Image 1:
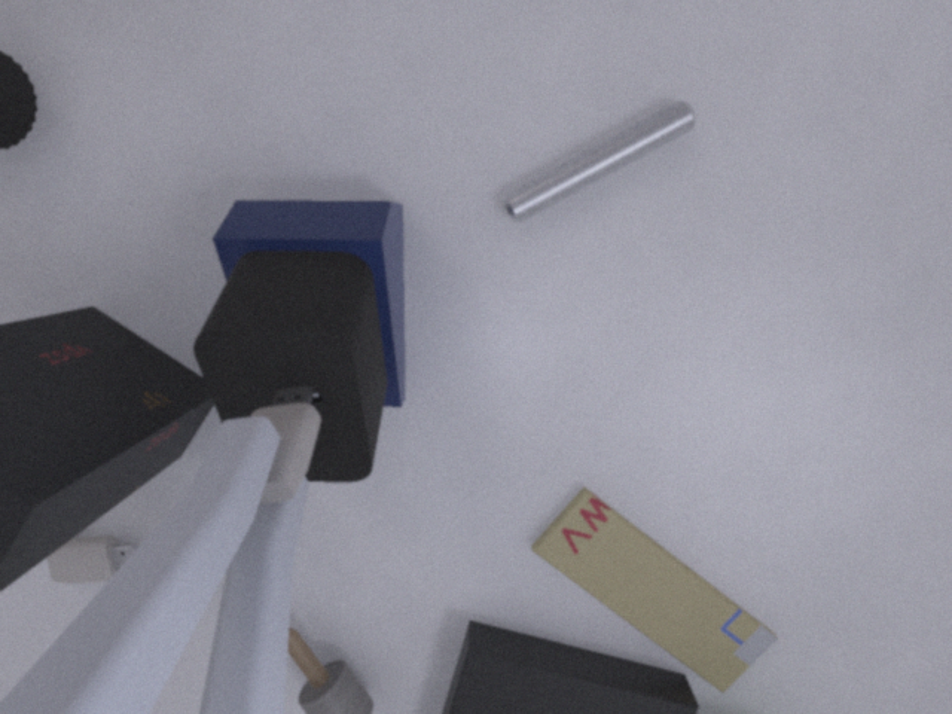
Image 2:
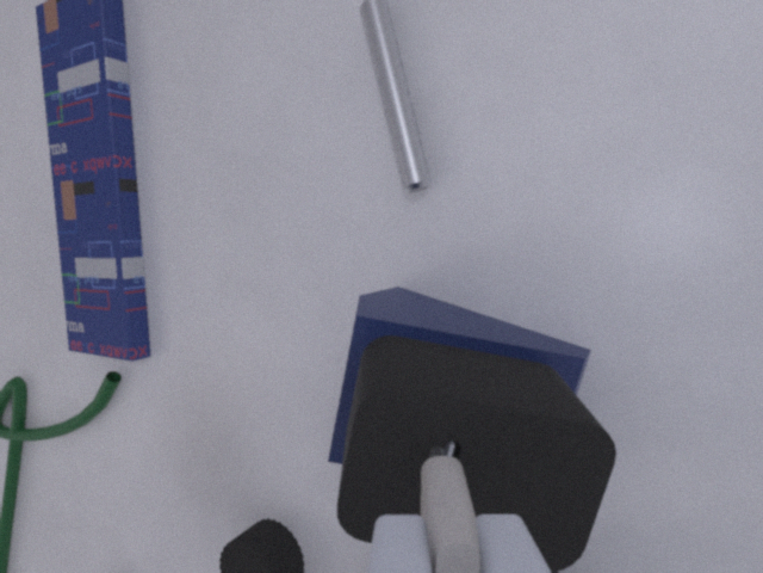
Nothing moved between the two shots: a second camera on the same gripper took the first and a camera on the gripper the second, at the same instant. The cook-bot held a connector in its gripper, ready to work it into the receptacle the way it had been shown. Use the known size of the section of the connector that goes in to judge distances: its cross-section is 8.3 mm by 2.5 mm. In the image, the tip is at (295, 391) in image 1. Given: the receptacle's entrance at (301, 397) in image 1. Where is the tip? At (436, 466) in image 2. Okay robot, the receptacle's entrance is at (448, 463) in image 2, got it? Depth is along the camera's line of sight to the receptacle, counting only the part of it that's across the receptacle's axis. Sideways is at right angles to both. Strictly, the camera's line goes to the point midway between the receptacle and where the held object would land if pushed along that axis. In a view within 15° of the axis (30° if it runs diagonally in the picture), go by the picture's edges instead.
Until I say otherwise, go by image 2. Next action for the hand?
Turn the connector 12° clockwise, as seen from its tail end. Move the connector 2.3 mm right. Then guide it straight in.
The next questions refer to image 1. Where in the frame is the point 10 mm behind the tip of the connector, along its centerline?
(283, 427)
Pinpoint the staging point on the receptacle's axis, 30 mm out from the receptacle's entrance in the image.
(263, 520)
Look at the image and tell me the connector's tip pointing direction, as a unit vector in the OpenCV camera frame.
[0.02, -0.67, 0.74]
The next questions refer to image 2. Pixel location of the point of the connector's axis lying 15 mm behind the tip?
(447, 524)
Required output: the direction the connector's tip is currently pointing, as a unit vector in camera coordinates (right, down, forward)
[0.00, -0.24, 0.97]
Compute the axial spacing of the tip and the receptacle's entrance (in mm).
0.1
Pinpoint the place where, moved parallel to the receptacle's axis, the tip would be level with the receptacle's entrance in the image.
(436, 466)
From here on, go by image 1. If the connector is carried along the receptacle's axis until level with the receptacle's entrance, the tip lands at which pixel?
(295, 390)
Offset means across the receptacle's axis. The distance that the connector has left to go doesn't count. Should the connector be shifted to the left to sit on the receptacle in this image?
No
